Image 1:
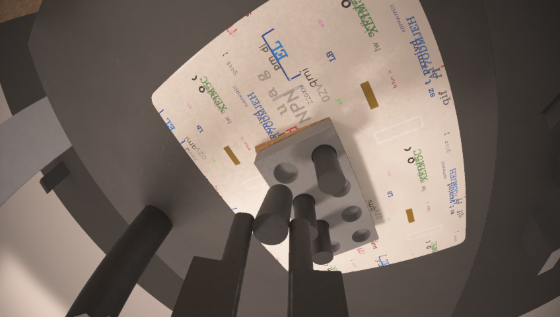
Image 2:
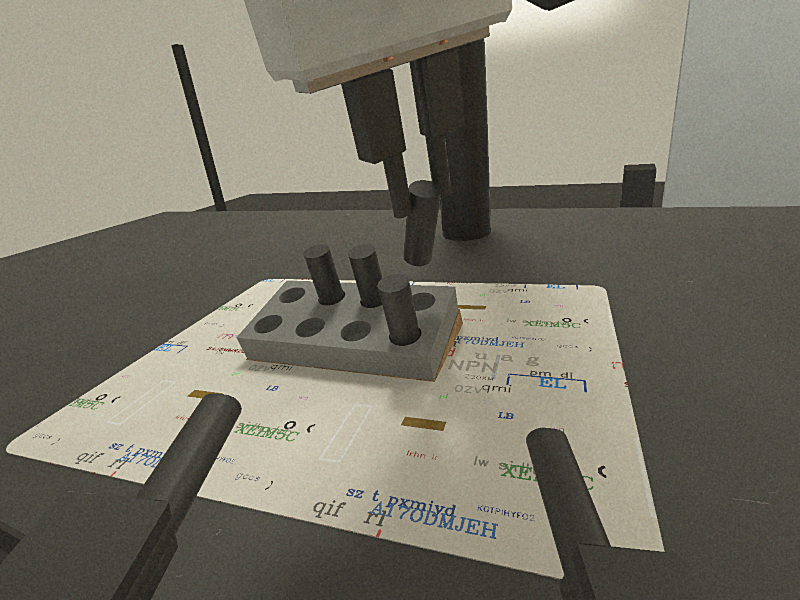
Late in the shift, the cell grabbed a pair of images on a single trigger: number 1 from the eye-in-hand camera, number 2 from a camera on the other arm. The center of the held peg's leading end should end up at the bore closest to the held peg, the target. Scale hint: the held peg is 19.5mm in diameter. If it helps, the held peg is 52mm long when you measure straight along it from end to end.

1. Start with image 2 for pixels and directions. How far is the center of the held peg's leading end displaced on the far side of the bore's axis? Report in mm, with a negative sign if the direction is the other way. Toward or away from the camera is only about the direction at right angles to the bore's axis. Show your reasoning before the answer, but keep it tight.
Image 2: tip at (417,256), bore at (420,301)
Image 1: tip at (279,196), bore at (285,173)
Let g be the gap along the axis, d the offset away from image 2's camera, and s the offset to the right in image 2
s ≈ 3.7 mm
In image 2 it looks 30.0 mm out along the axis: 0.81 g + 0.58 d = 30.0
In image 1 it looks -4.1 mm across the axis (right is positive): -0.62 d - 0.78 s = -4.1
Solving: g = 35.6 mm, d = 2.0 mm
Answer: 2.0
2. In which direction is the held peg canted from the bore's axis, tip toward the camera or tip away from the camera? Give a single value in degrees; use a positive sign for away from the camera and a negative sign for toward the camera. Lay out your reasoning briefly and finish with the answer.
If it were straight, the held peg would be seen about 60° from end-on
It's seen about 50° from end-on
Its back end leans 60 - 50 = 10° toward the camera, so its tip points away from the camera
Answer: 10
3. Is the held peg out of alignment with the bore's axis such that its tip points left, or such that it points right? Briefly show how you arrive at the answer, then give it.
Tip at (417,256)
50 mm back along its center line: (424,192)
If it were straight, that would be at (404,186)
The difference has a component of 18.4 px right
At about 1.66 px/mm, that's 18.4 / 1.66 = 11.1 mm
Its back end leans asin(11.1 / 50) = 13° that way, so its tip points left
Answer: Left
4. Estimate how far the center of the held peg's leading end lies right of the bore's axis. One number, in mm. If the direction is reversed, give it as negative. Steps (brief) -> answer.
Tip at (417,256), bore at (420,301)
Gap along the axis ≈ 35.7 mm
Pushed straight in, it lands at (425,299)
Its miss has a component of 5.2 px right
Scale that way ≈ 1.39 px/mm
Offset = 5.2 / 1.39 = 3.7 mm
Answer: 3.7
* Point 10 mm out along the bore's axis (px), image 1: (285,179)
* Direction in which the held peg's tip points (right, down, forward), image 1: [0.09, -0.18, 0.98]
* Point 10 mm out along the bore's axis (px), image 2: (418,290)
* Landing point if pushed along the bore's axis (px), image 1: (281,172)
